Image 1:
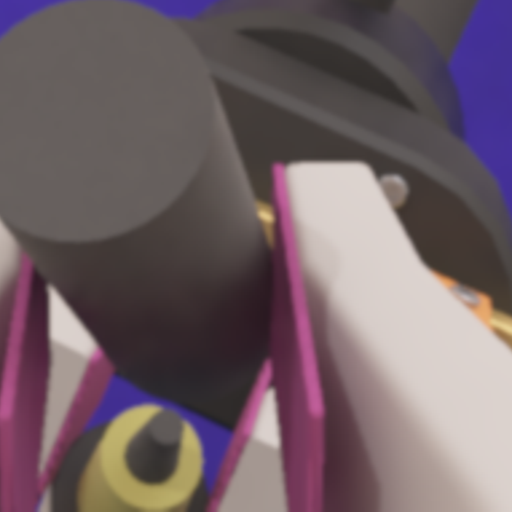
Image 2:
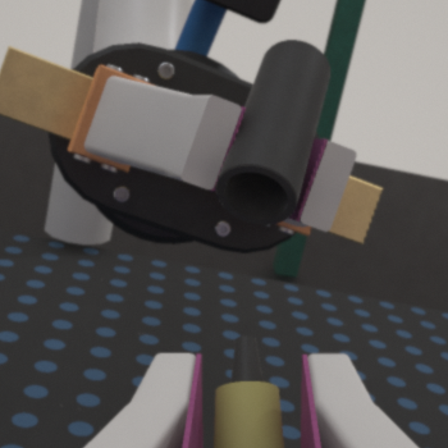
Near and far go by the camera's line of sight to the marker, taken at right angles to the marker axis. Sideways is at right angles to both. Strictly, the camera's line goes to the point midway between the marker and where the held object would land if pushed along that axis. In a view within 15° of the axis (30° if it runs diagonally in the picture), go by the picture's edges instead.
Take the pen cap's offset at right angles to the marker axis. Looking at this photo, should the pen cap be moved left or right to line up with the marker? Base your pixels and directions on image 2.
It should be moved left.

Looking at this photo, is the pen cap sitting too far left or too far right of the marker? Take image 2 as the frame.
It's sitting too far right.

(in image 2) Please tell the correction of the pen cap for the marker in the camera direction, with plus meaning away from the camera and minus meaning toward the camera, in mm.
-1.8 mm

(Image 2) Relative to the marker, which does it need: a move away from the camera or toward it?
toward

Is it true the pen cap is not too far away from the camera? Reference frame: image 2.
No

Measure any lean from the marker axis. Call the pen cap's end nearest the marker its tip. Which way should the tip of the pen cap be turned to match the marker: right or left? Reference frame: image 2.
Right

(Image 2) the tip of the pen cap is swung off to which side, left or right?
left

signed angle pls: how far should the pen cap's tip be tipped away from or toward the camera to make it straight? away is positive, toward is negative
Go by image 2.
+15.6°

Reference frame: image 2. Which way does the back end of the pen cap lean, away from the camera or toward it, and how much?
Away from the camera, 15.6 degrees.

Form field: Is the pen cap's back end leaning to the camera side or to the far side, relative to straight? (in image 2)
The back end leans 15.6° to the far side.
